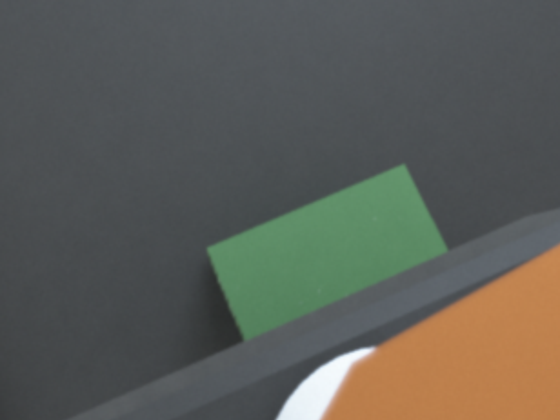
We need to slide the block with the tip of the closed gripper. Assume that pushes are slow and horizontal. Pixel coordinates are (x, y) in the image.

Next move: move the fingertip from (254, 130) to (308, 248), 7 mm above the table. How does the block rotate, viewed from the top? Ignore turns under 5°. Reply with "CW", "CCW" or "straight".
straight

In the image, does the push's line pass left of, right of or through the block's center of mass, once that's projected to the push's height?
Through it

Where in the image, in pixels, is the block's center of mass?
(320, 261)

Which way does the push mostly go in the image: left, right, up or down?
down
